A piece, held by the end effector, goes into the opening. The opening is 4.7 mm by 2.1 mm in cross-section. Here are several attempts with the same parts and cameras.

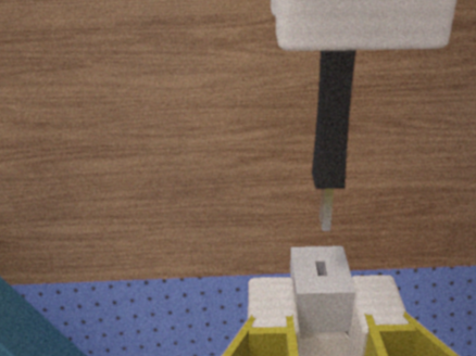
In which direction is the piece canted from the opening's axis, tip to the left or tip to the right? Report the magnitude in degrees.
0°
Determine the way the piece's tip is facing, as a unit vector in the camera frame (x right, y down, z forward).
[0.01, 0.86, 0.51]

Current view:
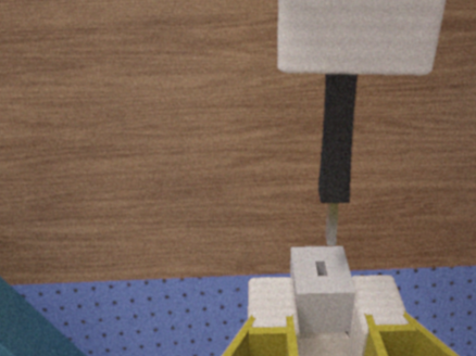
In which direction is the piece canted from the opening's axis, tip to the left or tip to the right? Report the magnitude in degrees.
1° right
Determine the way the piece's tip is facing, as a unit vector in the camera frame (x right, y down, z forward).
[0.01, 0.91, 0.42]

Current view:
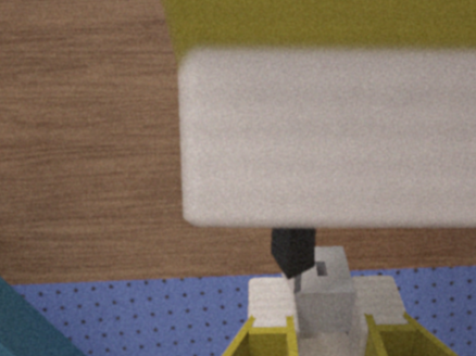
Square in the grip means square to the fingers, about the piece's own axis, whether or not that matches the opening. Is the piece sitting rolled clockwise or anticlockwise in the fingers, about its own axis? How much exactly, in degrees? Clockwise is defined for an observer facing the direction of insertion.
25° anticlockwise
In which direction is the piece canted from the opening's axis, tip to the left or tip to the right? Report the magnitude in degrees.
1° left
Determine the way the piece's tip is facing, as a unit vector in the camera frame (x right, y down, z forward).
[0.04, 0.61, 0.79]

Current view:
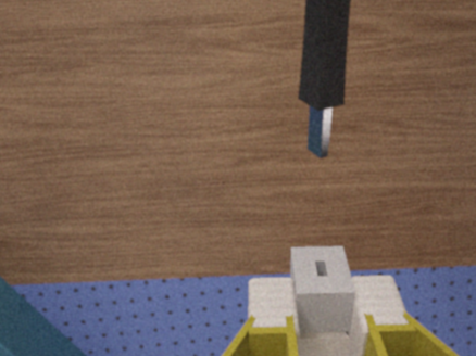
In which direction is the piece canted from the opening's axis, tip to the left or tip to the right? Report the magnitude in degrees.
1° left
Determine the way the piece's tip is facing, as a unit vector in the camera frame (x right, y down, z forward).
[0.01, 0.84, 0.54]

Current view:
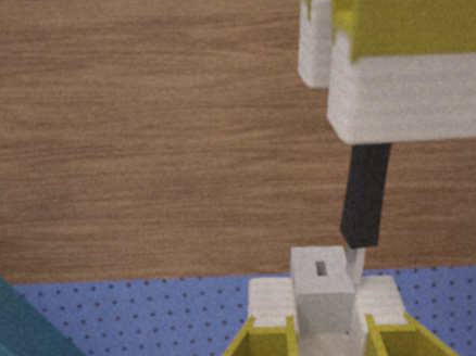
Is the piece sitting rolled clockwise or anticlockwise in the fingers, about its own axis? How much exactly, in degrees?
4° anticlockwise
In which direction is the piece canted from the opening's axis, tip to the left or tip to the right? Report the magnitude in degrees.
1° left
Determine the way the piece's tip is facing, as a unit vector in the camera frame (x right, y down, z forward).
[0.00, 0.86, 0.52]
